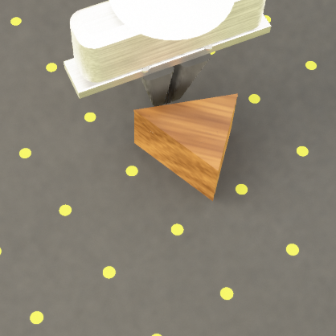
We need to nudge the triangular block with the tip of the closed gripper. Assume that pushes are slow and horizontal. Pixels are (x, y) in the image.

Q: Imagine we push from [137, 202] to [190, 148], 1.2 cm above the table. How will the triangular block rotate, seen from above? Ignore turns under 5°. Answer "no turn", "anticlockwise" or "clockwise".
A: no turn
